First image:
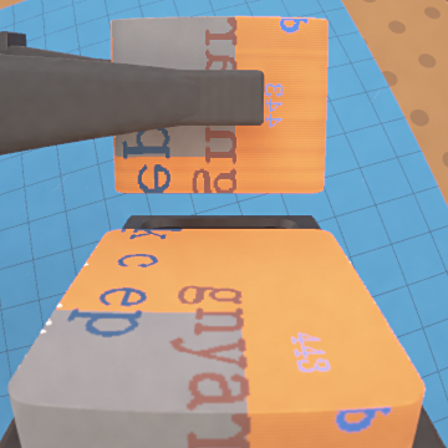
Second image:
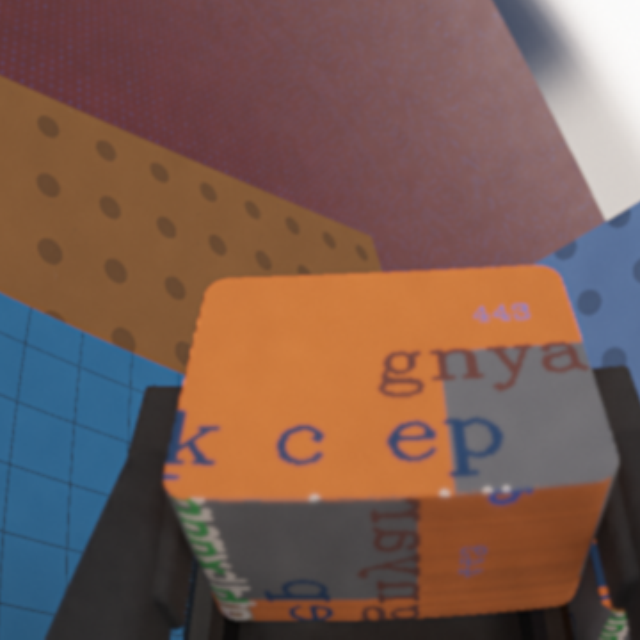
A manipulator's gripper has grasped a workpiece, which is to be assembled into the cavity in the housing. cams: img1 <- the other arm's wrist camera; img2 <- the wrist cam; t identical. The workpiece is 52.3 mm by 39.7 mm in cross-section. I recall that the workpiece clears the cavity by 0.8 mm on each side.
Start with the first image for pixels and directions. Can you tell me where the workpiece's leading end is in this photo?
(219, 166)
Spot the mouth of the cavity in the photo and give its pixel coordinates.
(219, 251)
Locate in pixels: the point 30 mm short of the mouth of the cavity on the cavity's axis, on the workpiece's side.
(219, 130)
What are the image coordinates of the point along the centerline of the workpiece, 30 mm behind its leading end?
(219, 35)
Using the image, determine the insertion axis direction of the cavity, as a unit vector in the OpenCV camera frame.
[0.00, 0.96, 0.27]
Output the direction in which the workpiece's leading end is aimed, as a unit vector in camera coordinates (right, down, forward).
[0.00, 0.96, 0.27]
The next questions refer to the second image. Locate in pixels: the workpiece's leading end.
(392, 507)
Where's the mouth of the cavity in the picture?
(374, 573)
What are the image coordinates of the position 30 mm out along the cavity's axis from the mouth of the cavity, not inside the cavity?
(366, 479)
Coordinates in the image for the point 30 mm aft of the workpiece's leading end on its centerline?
(387, 379)
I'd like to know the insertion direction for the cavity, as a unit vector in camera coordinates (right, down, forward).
[0.03, 0.84, 0.54]
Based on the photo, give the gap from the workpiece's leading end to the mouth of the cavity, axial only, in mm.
21.9 mm
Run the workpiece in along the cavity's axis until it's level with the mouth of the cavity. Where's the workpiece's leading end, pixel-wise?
(395, 572)
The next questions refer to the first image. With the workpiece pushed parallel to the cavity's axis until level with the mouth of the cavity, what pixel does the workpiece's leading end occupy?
(219, 256)
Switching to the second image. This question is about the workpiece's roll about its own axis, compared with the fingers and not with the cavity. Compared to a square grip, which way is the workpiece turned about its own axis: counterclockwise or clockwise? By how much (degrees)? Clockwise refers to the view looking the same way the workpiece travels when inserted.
0°
